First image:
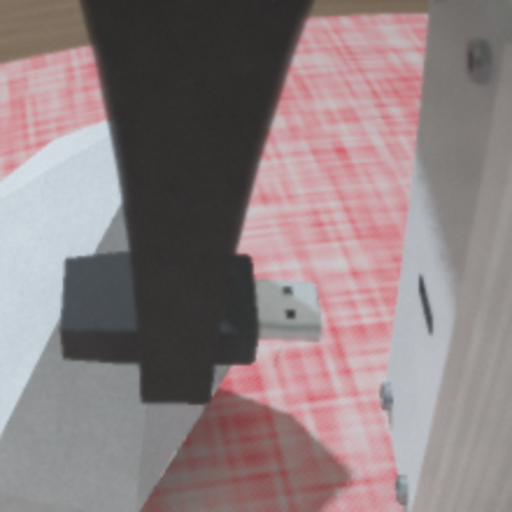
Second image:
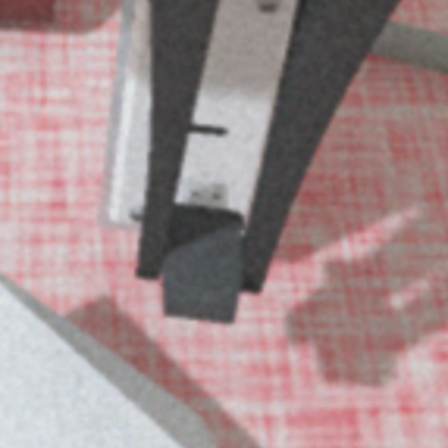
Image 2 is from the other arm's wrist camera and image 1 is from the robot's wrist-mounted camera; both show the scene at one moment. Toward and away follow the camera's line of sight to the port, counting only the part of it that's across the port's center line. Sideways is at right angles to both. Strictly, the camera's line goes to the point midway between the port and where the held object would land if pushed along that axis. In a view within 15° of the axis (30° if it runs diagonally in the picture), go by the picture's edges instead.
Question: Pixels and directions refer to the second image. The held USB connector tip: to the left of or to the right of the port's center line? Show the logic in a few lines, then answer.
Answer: Tip at (205, 185), port at (203, 129)
Gap along the axis ≈ 11.9 mm
Pushed straight in, it lands at (208, 130)
Its miss has a component of 4.8 px to the right
Scale that way ≈ 5.63 px/mm
Offset = 4.8 / 5.63 = 0.9 mm
=> right

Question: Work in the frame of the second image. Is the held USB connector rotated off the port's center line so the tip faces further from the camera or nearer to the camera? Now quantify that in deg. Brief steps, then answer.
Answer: If it were straight, the held USB connector would be seen about 54° from end-on
It's seen about 47° from end-on
Its rear end leans 54 - 47 = 7° nearer to the camera, so its tip points further from the camera
=> 7 deg further

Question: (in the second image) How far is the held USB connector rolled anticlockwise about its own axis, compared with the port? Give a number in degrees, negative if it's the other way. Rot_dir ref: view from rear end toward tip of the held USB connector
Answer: -2

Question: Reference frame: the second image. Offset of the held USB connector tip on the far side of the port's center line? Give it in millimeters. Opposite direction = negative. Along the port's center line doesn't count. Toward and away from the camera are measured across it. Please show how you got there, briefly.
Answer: The second image: tip at (205, 185), port at (203, 129)
The first image: tip at (318, 311), port at (425, 304)
Let g be the gap along the axis, d the offset away from the second image's camera, and s the offset to the right in the second image
s ≈ 0.8 mm
In the second image it looks 9.6 mm out along the axis: 0.79 g + 0.62 d = 9.6
In the first image it looks 0.8 mm across the axis (down is positive): 0.76 d + 0.65 s = 0.8
Solving: g = 11.9 mm, d = 0.4 mm
=> 0.4
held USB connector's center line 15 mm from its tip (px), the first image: (178, 306)
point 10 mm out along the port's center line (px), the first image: (335, 304)
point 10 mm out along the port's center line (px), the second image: (201, 175)
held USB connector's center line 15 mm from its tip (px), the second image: (202, 252)
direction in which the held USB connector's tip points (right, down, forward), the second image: [0.07, -0.60, 0.80]
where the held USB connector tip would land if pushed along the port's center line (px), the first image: (426, 311)

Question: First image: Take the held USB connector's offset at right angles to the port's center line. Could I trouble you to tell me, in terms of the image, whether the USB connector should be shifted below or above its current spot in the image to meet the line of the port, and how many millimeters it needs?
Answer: Above, 0.8 mm

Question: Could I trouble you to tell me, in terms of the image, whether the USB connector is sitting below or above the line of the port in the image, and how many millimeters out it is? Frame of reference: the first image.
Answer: Below, 0.8 mm
